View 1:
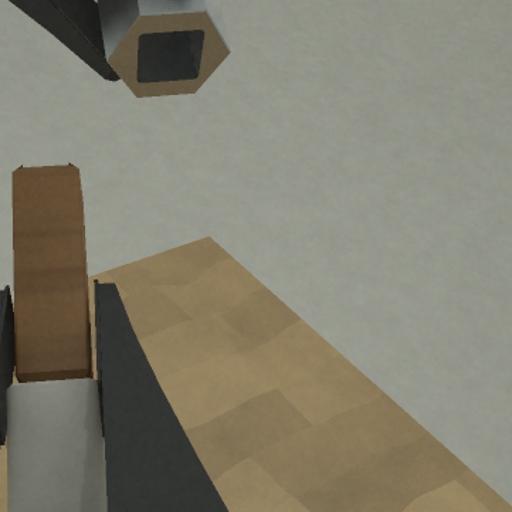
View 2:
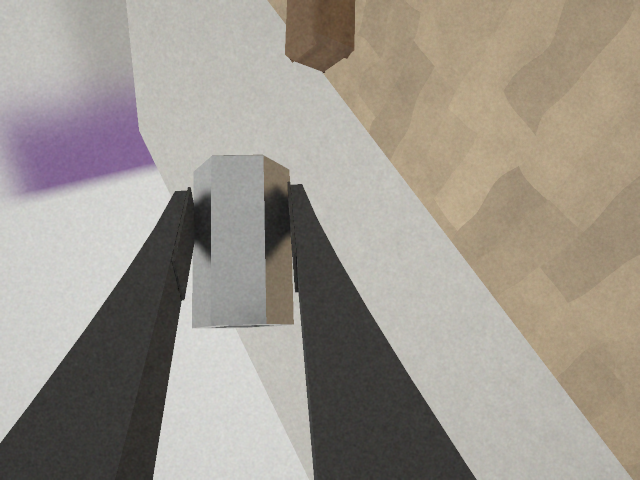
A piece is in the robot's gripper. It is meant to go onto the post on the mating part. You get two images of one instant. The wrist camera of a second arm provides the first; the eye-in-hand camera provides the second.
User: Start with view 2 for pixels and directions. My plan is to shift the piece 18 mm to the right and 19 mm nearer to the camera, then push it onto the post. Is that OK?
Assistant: No. Swing the piece's tail end 3.5 degrees to the left, pivoting on its leading end. Then make that move, and guide it straight on.
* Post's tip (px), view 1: [48, 179]
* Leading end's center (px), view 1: [169, 57]
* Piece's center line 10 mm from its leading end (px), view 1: [162, 21]
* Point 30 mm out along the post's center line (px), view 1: [43, 59]
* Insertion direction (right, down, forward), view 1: [0.09, 0.93, -0.36]
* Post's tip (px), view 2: [319, 59]
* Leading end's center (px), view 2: [241, 169]
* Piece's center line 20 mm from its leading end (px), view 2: [242, 242]
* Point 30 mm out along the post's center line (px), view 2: [315, 179]
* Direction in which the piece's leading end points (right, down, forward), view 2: [-0.04, -0.98, 0.20]
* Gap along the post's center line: 23 mm
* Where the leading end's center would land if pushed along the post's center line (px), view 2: [246, 91]
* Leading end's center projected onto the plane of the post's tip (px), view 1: [180, 151]
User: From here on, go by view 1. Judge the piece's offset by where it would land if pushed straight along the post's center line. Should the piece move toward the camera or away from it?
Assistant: away
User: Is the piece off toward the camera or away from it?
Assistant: toward
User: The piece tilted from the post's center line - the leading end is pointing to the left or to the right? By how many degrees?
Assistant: 3.3 degrees right
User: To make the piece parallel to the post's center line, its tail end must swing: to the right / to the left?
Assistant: Right
